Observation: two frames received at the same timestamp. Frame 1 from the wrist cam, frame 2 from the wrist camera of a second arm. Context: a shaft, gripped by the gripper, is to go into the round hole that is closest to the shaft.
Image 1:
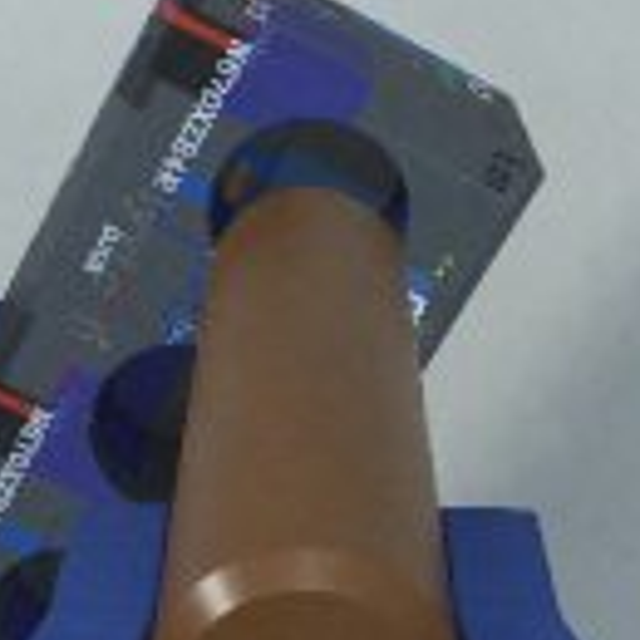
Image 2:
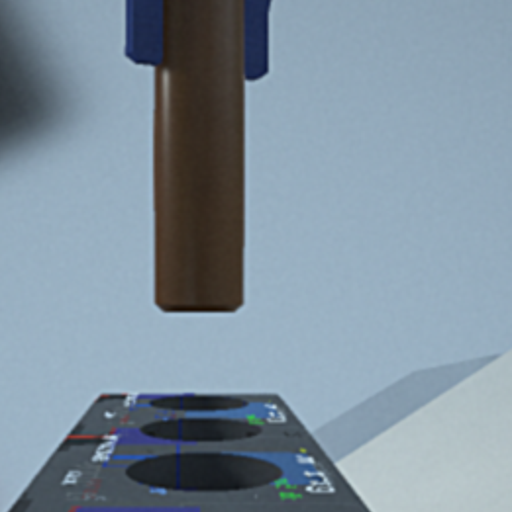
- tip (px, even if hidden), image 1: (308, 274)
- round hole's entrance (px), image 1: (308, 214)
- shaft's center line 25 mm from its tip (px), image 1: (307, 358)
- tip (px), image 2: (199, 311)
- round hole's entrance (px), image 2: (198, 402)
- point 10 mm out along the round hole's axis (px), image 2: (198, 362)
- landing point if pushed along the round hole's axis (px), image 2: (198, 402)
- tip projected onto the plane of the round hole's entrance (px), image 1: (308, 214)
